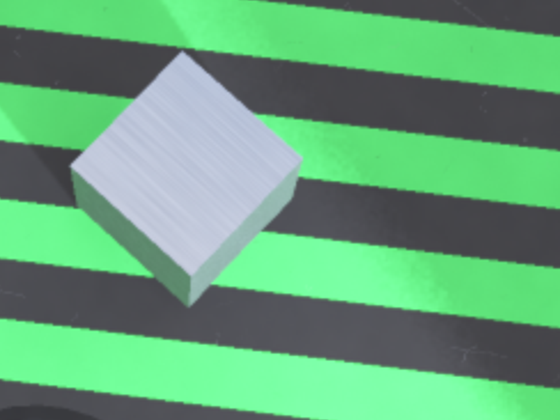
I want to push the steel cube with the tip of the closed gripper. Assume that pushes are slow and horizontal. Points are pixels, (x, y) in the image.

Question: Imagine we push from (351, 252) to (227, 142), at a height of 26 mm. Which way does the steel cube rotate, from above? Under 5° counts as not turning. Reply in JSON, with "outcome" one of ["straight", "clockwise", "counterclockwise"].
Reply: {"outcome": "counterclockwise"}
